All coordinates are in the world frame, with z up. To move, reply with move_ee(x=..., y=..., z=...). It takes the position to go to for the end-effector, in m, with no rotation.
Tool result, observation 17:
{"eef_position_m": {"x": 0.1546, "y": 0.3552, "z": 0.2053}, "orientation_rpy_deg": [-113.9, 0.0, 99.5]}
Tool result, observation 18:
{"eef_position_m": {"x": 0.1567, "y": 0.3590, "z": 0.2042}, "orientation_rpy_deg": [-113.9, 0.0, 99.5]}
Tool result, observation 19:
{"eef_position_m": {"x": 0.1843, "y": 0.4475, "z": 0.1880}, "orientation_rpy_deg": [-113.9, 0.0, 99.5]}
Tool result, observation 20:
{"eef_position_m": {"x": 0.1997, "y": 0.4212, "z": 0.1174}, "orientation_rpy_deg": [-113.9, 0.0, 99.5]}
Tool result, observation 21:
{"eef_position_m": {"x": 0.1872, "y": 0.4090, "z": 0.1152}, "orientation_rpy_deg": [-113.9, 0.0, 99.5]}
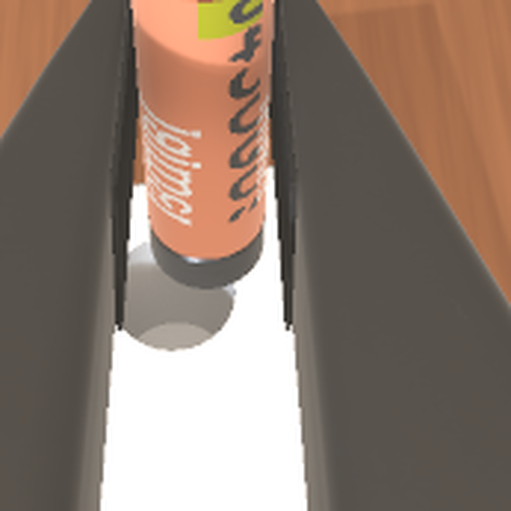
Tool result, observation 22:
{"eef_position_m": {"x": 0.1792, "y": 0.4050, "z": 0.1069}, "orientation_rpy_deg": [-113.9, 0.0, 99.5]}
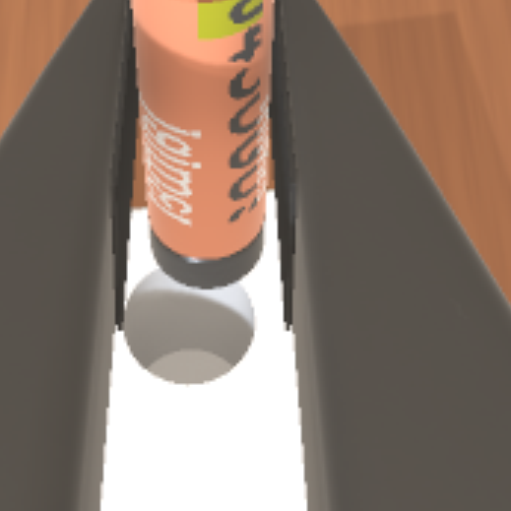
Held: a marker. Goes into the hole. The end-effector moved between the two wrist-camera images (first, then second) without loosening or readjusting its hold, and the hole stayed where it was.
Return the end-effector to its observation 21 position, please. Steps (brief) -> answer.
Now at {"x": 0.1792, "y": 0.4050, "z": 0.1069}
Move by {"x": 0.0080, "y": 0.0040, "z": 0.0083}
x: 0.1792 + 0.0080 = 0.1872
y: 0.4050 + 0.0040 = 0.4090
z: 0.1069 + 0.0083 = 0.1152
Final answer: move_ee(x=0.1872, y=0.4090, z=0.1152)

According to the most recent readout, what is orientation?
[-113.9, 0.0, 99.5]
